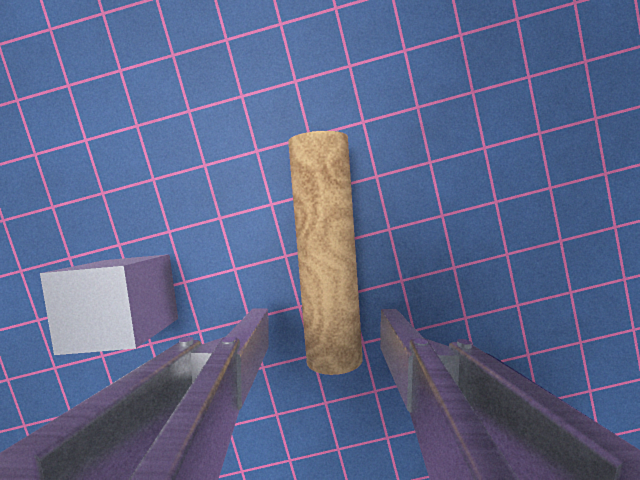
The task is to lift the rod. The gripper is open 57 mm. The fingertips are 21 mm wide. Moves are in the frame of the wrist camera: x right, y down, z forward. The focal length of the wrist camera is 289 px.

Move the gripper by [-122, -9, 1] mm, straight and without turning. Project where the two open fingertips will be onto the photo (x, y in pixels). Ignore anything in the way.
[31, 309] and [141, 310]

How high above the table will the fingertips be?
27 mm

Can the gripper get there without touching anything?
No.

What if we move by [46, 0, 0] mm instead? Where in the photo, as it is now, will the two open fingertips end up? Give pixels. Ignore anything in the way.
[357, 328] and [470, 328]

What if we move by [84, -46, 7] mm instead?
[428, 238] and [536, 238]

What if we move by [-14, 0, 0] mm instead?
[240, 328] and [352, 328]

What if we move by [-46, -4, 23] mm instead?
[197, 309] and [294, 309]

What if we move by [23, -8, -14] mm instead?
[313, 320] and [437, 320]
